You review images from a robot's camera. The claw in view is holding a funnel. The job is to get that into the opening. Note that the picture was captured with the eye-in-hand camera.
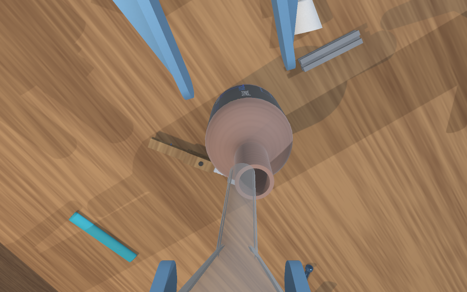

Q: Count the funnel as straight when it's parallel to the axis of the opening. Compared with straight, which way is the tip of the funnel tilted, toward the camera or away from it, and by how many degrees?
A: Toward the camera, 13.0°

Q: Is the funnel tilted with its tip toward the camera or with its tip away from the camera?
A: It's tilted 13.0° with its tip toward the camera.

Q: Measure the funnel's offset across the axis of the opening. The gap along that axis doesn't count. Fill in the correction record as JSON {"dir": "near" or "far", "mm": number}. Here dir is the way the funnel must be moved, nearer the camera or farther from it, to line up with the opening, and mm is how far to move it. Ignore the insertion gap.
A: {"dir": "far", "mm": 11.0}
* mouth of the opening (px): (254, 182)
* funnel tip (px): (242, 173)
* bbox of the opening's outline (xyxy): [239, 168, 270, 196]
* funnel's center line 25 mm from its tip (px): (239, 214)
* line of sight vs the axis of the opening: 27.7 degrees
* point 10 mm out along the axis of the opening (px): (255, 192)
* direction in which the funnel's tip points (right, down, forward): [0.07, -0.56, 0.82]
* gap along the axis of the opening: 10.7 mm
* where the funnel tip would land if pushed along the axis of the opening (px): (241, 163)
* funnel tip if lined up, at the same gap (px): (255, 193)
